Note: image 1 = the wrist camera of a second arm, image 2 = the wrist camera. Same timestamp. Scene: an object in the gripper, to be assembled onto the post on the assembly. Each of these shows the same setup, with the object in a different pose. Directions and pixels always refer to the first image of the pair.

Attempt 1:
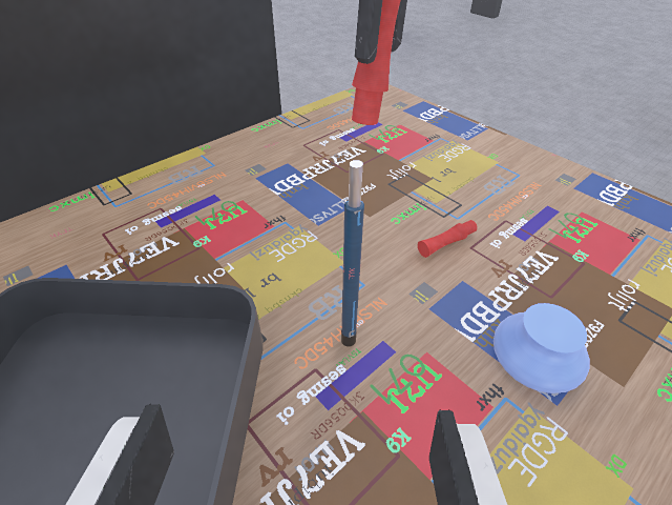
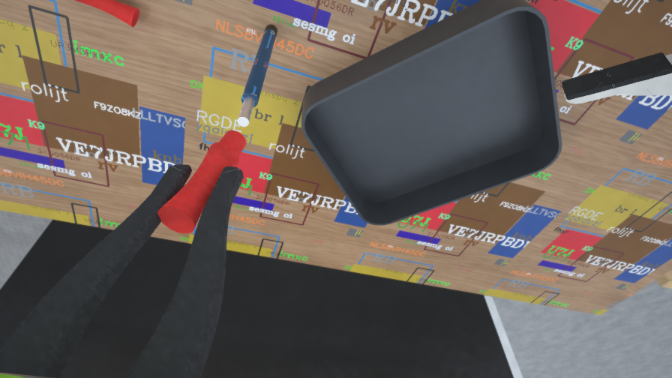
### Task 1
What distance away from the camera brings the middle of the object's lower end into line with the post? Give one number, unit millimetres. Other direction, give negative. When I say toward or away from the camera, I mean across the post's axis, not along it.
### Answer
1.7

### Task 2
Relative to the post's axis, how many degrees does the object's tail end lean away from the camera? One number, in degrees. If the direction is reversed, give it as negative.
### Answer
12

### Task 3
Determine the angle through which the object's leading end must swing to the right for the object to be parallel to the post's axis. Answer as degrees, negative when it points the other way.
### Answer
6

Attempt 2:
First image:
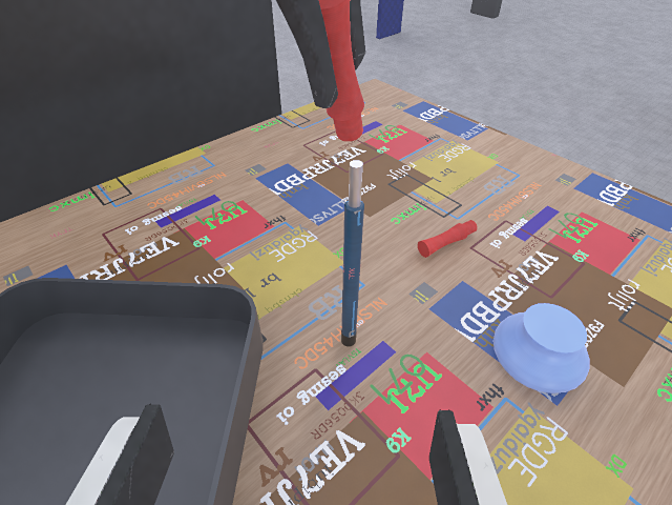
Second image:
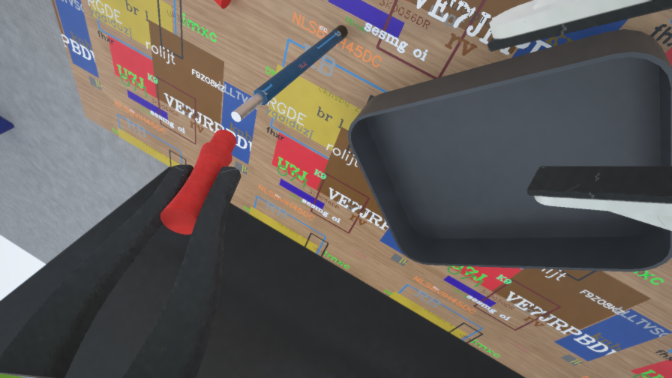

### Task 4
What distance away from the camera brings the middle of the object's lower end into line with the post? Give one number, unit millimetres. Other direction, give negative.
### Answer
6.8

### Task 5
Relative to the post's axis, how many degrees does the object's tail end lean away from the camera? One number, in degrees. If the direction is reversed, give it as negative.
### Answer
-18

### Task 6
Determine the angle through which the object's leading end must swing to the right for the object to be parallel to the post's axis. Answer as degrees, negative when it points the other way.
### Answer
-8
